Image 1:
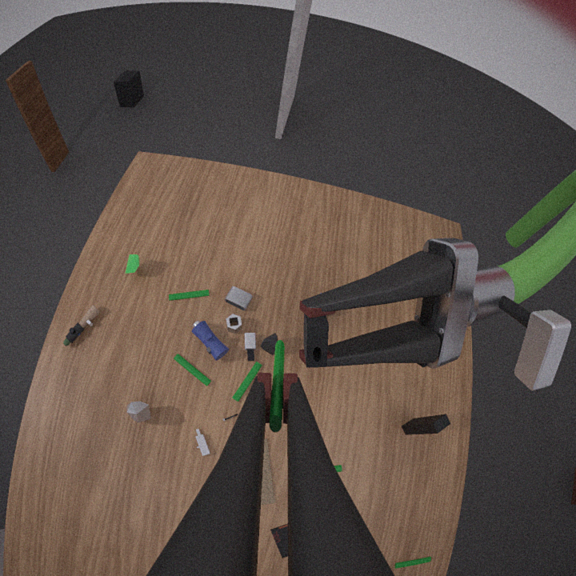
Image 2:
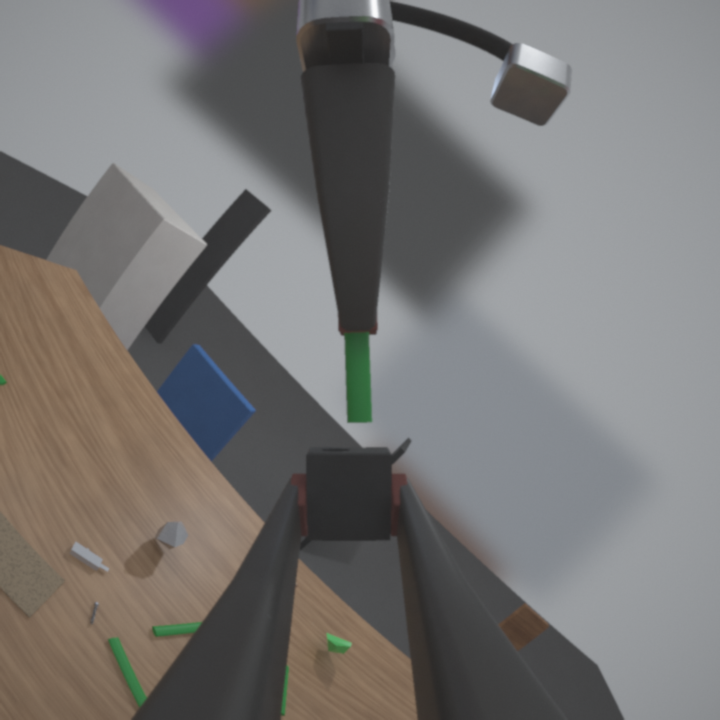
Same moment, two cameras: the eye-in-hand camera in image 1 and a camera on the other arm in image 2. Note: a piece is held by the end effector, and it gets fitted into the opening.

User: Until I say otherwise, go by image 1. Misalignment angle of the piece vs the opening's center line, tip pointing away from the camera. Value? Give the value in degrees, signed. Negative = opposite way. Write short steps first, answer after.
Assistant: If it were straight, the piece would be seen about 29° from end-on
It's seen about 31° from end-on
Its tail end leans 31 - 29 = 2° further from the camera, so its tip points nearer to the camera
=> -2
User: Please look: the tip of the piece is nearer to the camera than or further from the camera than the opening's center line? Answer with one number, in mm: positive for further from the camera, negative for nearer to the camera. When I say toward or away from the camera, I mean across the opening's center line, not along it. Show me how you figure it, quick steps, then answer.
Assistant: Image 1: tip at x=279, y=347, opening at x=317, y=354
Image 2: tip at x=359, y=422, opening at x=335, y=450
Let g be the gap along the axis, d the offset away from image 1's camera, and s the offset to the right in image 1
s ≈ -23.3 mm
In image 1 it looks -8.3 mm out along the axis: 0.51 g + 0.85 d + 0.09 s = -8.3
In image 2 it looks 12.2 mm out along the axis: 0.98 g - 0.01 d - 0.18 s = 12.2
Solving: g = 8.0 mm, d = -12.1 mm
=> -12.1
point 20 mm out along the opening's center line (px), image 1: x=320, y=370
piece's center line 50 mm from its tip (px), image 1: x=276, y=399
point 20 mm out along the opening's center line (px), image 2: x=335, y=398
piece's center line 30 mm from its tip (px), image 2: x=357, y=354
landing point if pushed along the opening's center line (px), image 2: x=359, y=440
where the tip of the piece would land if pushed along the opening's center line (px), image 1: x=280, y=341
